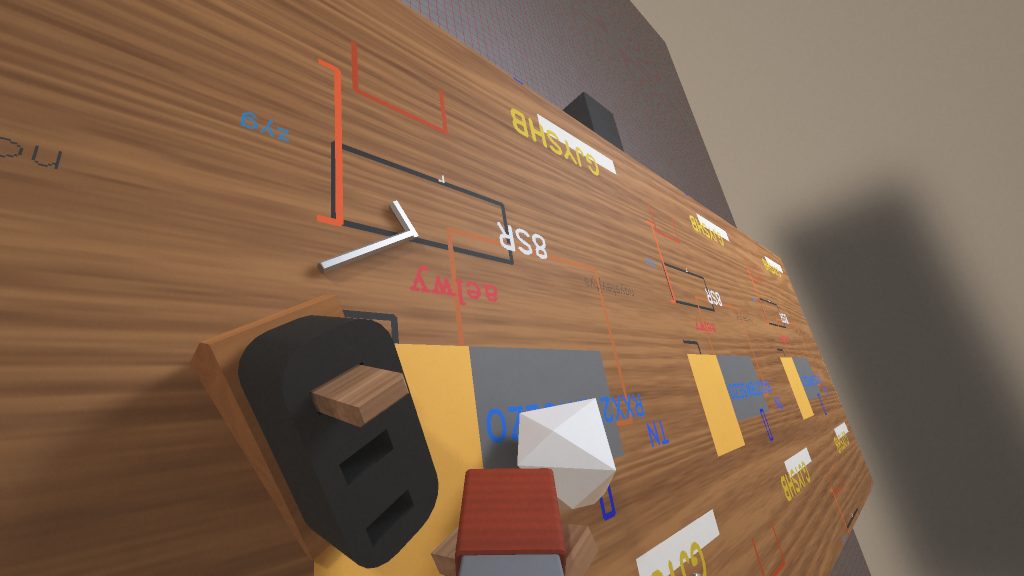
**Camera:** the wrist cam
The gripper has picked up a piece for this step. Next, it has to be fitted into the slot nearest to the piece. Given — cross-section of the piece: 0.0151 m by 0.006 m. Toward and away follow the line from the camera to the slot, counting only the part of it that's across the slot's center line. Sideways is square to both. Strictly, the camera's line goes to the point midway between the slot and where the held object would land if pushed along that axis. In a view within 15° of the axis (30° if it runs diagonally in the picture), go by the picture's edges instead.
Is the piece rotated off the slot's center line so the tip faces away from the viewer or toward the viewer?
away
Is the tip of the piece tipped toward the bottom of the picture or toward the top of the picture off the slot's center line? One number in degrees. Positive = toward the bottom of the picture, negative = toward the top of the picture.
9
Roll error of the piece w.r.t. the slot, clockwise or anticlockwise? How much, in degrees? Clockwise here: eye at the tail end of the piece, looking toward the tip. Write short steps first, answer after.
Across its tip, its midline runs from (435, 560) to (469, 526)
Matched to the slot, that would run from (436, 563) to (468, 524)
So it's rolled about 6° clockwise
Answer: clockwise, 6 degrees
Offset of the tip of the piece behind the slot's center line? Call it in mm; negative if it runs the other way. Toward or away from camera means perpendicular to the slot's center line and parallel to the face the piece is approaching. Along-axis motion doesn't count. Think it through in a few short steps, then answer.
Tip at (453, 542), slot at (391, 517)
Gap along the axis ≈ 22.8 mm
Pushed straight in, it lands at (403, 515)
Its miss has a component of 9.4 px away from the viewer
Scale that way ≈ 2.2 px/mm
Offset = 9.4 / 2.2 = 4.3 mm
Answer: 4.3
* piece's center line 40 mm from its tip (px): (559, 560)
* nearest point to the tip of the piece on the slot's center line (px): (441, 545)
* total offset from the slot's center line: 4.7 mm
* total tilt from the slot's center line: 20 degrees
